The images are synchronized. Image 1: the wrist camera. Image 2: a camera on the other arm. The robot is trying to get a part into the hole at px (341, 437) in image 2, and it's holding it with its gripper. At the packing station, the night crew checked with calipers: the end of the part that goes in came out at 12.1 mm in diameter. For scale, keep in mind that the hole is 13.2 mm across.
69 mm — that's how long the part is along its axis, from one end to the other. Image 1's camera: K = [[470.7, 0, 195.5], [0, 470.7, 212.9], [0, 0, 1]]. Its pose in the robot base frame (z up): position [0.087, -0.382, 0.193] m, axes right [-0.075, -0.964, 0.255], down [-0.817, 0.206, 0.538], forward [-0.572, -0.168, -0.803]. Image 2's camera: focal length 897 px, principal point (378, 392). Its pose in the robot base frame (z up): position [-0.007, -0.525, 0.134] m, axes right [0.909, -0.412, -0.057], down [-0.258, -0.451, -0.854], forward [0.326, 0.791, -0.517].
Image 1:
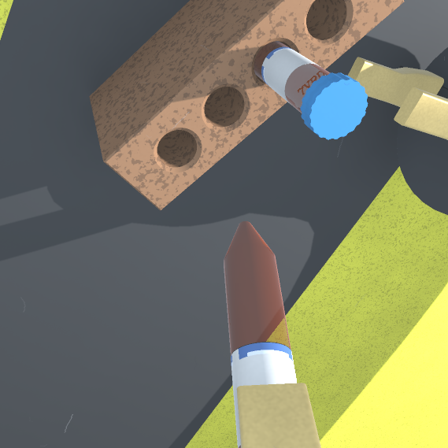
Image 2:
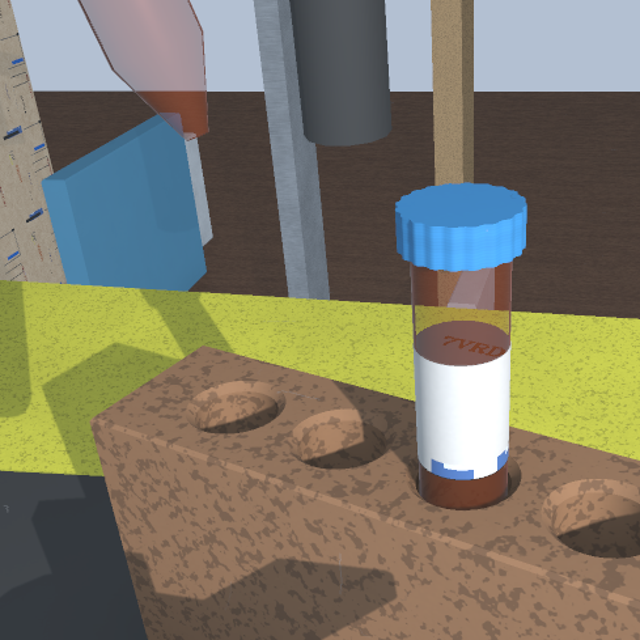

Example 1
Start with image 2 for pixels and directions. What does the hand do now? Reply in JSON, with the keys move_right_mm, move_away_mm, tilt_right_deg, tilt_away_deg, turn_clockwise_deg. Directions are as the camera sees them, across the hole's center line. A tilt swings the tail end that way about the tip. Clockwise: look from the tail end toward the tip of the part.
{"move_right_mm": 14.1, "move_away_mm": -6.1, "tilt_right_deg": 17, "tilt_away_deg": -10, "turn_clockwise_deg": 0}
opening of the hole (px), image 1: (225, 108)
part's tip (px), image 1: (244, 225)
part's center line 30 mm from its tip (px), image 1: (258, 337)
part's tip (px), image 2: (197, 136)
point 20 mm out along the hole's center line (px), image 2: (329, 315)
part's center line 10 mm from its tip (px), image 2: (161, 57)
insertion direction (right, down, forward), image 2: [0.06, 0.85, 0.52]
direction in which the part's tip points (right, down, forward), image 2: [0.37, 0.85, 0.38]
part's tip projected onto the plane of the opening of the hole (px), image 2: (244, 427)
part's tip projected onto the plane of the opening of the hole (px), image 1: (198, 148)
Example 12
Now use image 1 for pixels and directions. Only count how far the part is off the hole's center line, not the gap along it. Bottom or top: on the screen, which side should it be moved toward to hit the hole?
top
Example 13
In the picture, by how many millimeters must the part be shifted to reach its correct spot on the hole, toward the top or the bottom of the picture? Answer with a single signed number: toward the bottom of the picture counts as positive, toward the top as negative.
-12.6 mm
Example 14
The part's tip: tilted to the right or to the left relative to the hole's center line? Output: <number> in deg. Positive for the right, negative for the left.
13
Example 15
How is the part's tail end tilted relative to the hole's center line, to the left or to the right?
left
